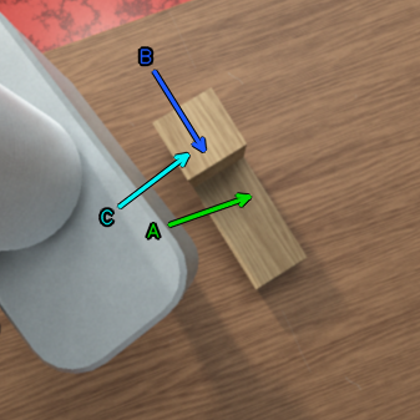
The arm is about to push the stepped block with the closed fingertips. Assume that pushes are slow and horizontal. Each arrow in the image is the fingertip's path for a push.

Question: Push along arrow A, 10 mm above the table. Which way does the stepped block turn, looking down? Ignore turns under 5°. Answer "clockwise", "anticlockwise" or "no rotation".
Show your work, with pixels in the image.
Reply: The push goes from (169, 224) to (248, 196).
In the image, it goes mostly right.
The center of mass is at (221, 175).
The push's line passes below the center of mass.
Pushing right, below the center of mass, turns it counterclockwise.
Answer: anticlockwise
